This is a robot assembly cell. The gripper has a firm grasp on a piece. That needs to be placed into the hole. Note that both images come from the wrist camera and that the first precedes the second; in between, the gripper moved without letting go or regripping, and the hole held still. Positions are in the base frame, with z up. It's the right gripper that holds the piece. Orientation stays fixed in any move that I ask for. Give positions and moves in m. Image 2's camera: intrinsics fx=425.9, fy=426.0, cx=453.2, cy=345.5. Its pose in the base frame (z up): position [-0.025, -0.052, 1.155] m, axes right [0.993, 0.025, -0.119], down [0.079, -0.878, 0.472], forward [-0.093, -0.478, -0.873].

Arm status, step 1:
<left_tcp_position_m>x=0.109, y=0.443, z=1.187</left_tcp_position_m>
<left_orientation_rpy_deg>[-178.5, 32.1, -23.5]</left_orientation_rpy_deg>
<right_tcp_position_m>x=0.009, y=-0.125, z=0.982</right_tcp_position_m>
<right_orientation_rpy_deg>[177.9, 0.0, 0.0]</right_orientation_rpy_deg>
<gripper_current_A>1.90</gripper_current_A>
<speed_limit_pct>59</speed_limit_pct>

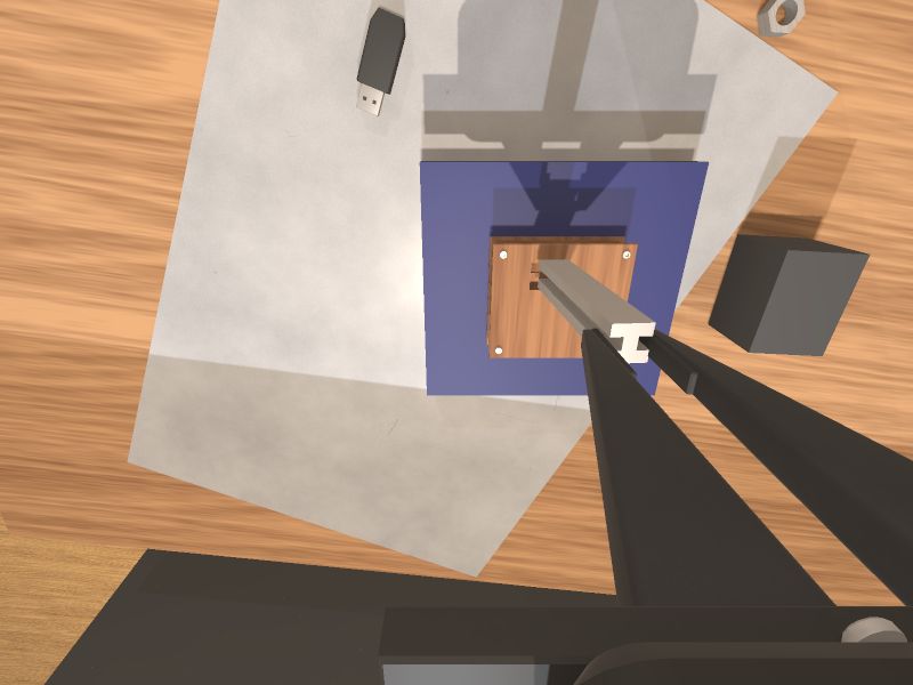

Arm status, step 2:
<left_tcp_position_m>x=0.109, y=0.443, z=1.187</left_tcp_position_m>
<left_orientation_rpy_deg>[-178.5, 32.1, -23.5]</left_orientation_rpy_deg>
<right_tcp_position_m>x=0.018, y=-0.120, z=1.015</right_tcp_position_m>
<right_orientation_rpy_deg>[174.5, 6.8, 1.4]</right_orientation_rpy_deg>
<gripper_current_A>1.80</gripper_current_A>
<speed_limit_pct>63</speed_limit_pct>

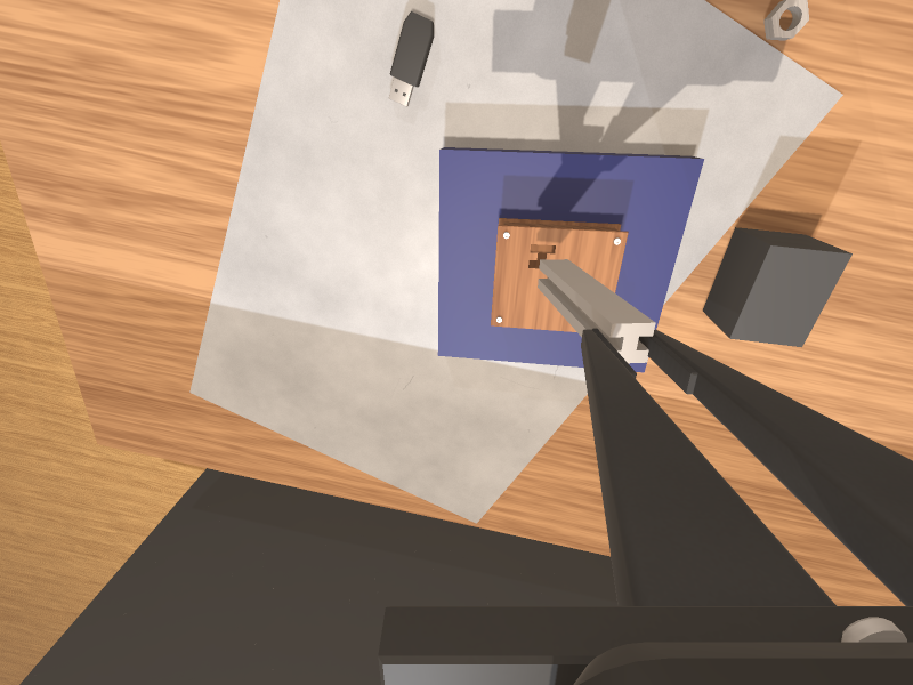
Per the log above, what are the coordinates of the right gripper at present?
x=0.018, y=-0.120, z=1.015
